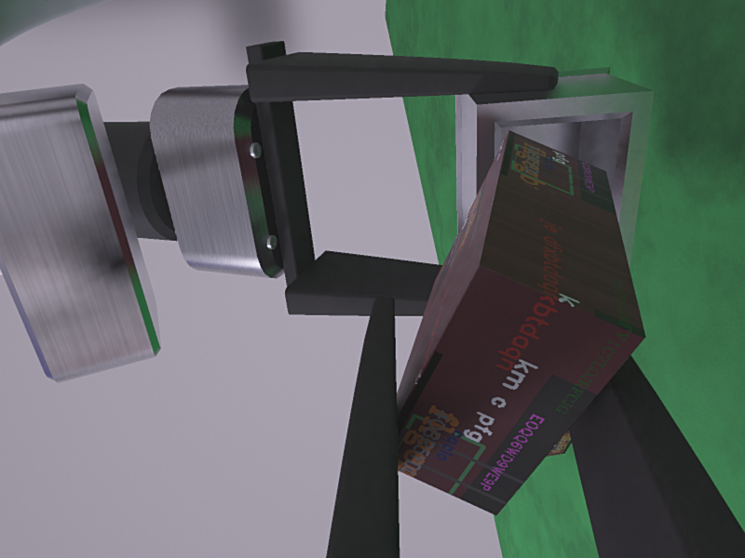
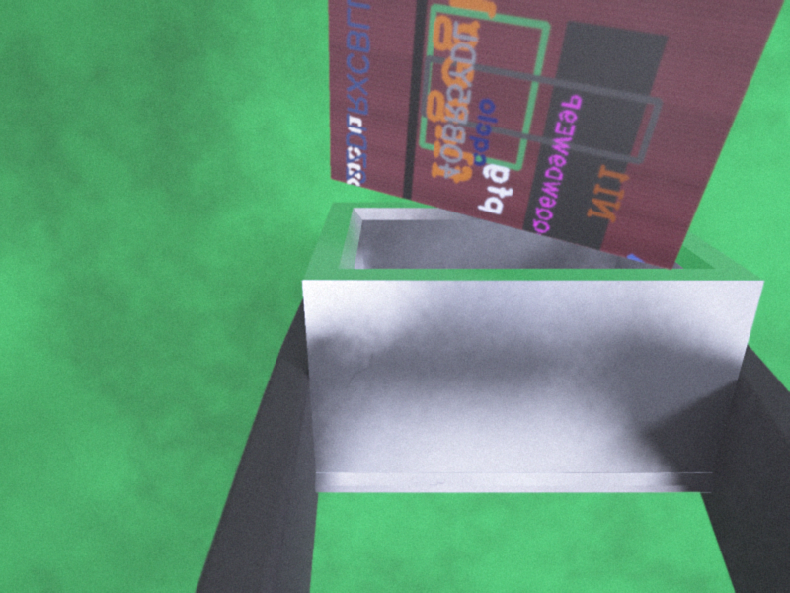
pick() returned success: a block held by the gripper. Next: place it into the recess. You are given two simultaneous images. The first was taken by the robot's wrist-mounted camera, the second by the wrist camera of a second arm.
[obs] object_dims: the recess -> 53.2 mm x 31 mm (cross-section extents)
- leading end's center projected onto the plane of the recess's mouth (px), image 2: [504, 262]
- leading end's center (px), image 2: [510, 183]
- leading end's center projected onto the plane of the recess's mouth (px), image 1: [503, 214]
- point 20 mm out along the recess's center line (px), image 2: [516, 117]
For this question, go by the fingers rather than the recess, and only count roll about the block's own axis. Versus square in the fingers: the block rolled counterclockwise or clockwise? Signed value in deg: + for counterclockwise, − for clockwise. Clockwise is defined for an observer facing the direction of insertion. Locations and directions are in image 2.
-18
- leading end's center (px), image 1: [512, 230]
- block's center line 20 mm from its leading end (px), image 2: [538, 41]
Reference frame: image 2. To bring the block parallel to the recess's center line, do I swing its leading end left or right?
right
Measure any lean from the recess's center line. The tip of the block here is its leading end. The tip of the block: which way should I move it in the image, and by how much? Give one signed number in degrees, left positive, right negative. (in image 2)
-6°
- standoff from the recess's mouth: 12.3 mm
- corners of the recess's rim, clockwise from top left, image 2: [362, 210], [624, 210], [696, 264], [352, 264]
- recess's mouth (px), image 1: [556, 220]
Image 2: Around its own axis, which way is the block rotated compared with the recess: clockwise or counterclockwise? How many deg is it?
clockwise, 24°
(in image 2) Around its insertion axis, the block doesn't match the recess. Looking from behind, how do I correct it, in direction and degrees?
Counter-clockwise by 24°
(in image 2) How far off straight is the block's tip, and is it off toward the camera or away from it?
13°, away from the camera
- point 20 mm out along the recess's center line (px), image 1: [577, 249]
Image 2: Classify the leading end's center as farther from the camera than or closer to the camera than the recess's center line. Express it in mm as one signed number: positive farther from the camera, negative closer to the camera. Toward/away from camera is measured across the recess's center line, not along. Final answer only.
-14.9
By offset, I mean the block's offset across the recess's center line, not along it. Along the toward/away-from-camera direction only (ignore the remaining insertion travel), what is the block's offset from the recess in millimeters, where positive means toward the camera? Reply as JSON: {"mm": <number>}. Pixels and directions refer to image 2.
{"mm": 14.9}
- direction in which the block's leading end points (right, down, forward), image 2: [-0.06, 0.79, 0.61]
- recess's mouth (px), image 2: [506, 233]
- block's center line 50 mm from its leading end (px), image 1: [497, 346]
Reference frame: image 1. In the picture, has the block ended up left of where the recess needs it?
Yes
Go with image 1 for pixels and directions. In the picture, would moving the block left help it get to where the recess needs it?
No
